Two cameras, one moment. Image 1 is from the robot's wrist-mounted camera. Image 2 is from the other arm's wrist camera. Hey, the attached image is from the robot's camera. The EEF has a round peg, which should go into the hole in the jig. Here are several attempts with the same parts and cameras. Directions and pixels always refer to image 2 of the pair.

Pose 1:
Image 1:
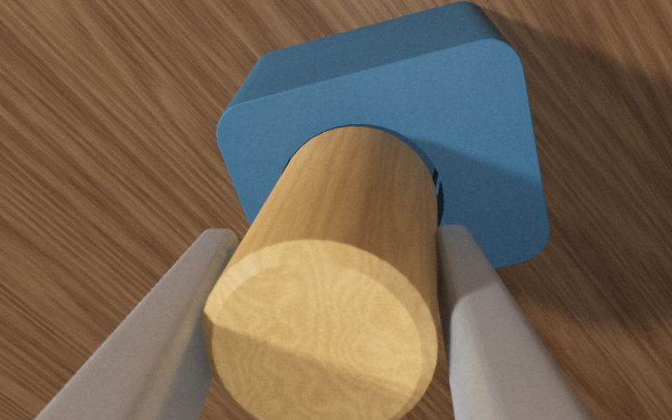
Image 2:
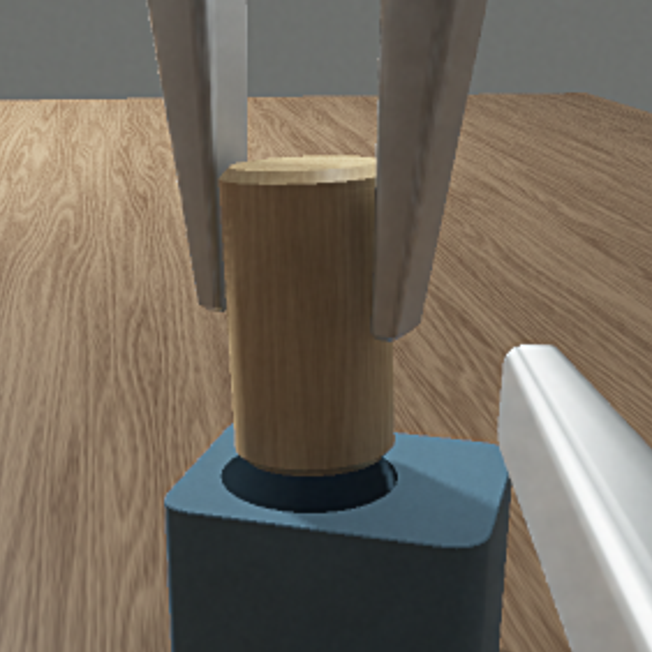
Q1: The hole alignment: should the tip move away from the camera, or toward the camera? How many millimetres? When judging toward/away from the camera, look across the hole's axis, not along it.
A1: toward, 2.4 mm

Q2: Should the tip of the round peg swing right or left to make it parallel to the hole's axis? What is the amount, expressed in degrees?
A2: left, 3 deg

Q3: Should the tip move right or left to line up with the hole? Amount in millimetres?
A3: left, 1.2 mm

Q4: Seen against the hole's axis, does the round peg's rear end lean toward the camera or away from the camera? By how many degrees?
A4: away, 4 deg
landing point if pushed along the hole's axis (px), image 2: (315, 469)

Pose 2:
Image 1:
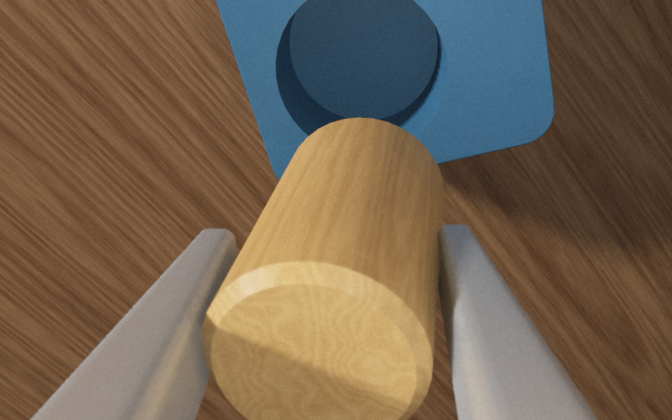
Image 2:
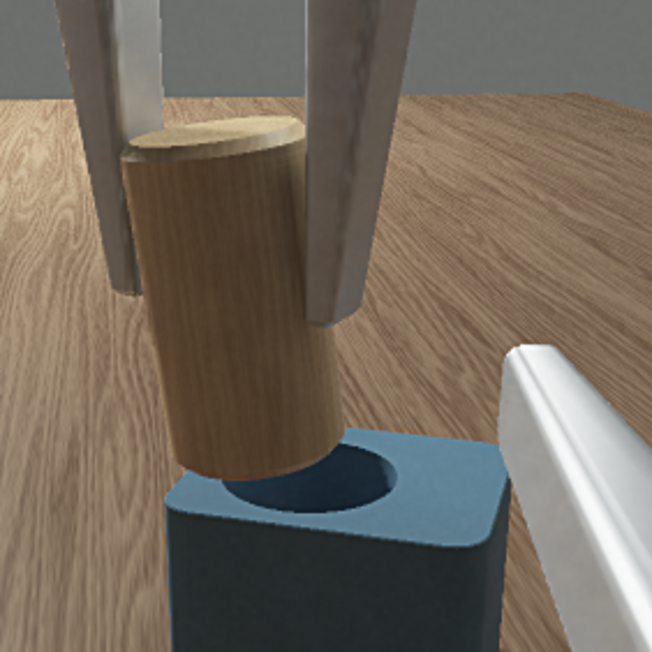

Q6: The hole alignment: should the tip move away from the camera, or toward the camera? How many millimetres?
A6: away, 17.5 mm

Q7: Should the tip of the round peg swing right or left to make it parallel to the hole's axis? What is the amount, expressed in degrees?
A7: left, 7 deg

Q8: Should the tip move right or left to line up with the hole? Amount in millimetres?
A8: right, 9.3 mm

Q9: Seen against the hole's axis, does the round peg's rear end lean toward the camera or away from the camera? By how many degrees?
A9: away, 1 deg
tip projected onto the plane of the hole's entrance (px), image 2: (260, 514)

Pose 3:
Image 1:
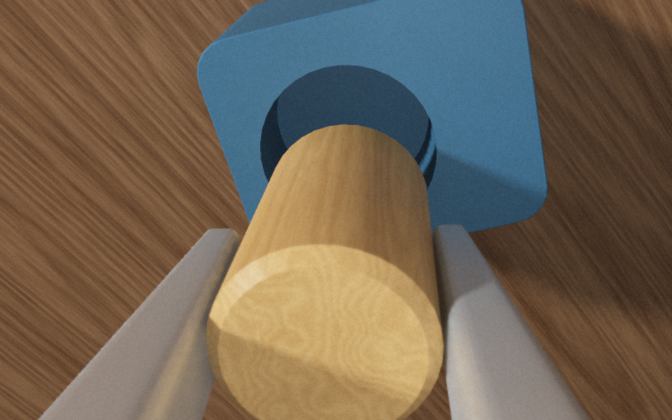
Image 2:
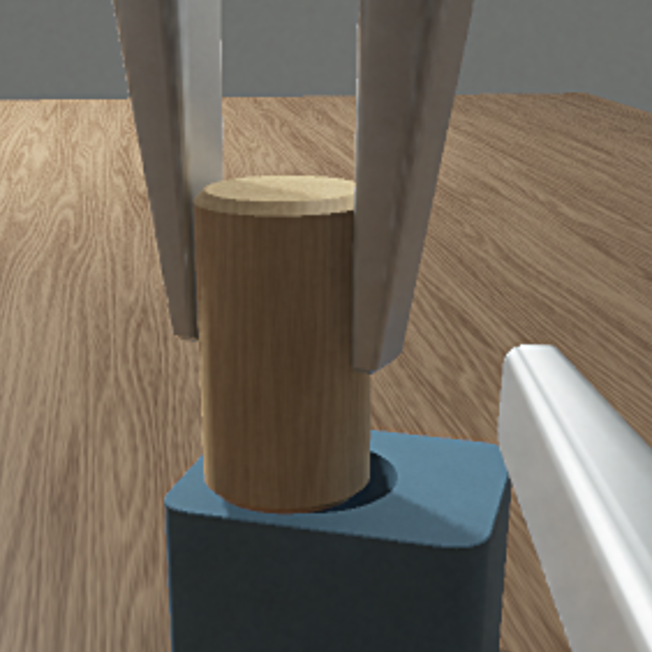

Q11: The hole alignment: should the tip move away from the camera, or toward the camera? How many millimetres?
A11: away, 7.5 mm

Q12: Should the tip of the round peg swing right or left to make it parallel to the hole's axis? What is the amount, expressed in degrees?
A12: left, 1 deg

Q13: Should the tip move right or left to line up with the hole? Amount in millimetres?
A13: right, 4.2 mm

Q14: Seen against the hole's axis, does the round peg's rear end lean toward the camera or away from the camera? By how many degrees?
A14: away, 1 deg
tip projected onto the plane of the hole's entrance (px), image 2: (287, 490)

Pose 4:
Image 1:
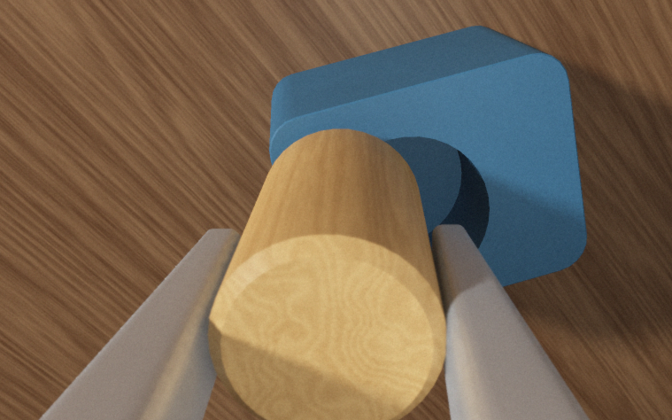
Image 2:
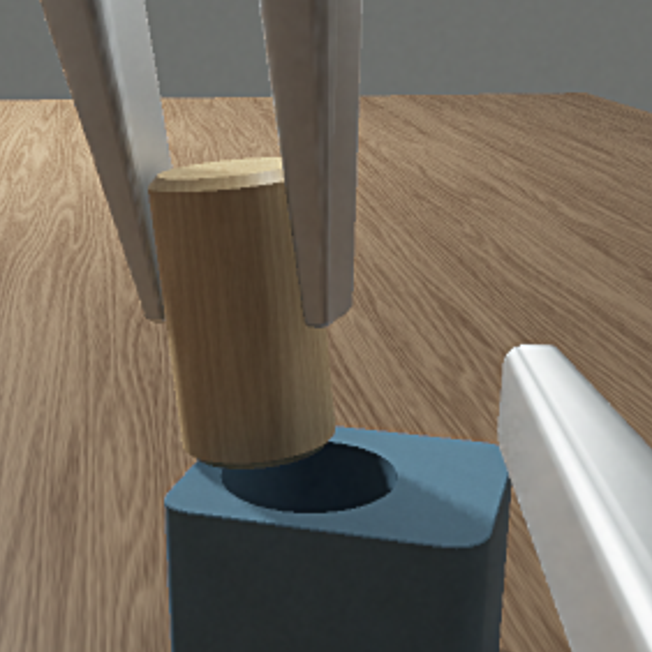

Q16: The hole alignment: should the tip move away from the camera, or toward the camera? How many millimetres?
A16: toward, 11.0 mm

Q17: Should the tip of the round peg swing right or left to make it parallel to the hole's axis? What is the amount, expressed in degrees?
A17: left, 6 deg

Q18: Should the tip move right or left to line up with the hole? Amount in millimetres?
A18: right, 9.8 mm

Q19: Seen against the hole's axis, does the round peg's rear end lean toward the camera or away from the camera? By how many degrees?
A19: away, 3 deg
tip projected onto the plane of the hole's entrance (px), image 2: (260, 452)

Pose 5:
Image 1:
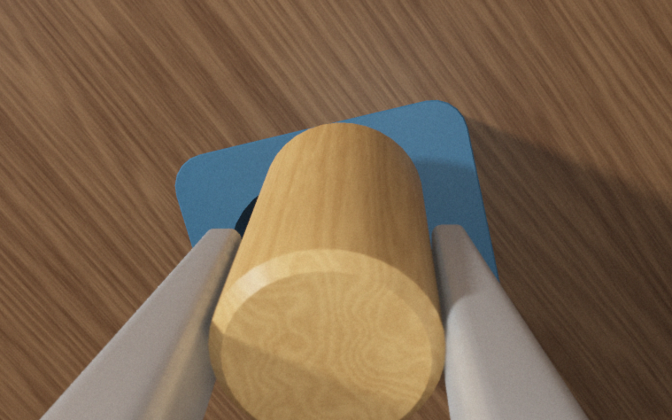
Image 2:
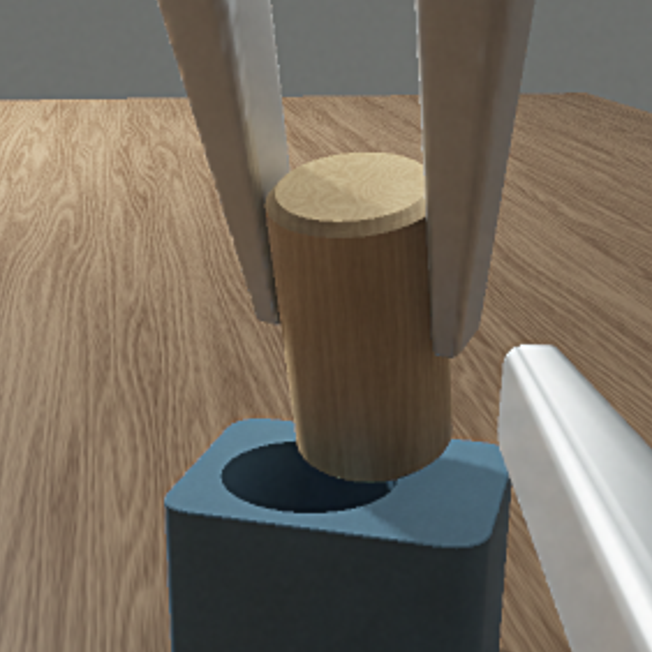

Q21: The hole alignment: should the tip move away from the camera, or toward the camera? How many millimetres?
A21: toward, 9.1 mm

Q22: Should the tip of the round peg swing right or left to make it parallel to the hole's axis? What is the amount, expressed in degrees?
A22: left, 6 deg

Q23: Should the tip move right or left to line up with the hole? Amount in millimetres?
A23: left, 12.9 mm

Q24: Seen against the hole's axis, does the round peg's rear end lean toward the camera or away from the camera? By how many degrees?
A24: toward, 15 deg
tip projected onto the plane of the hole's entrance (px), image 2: (374, 457)
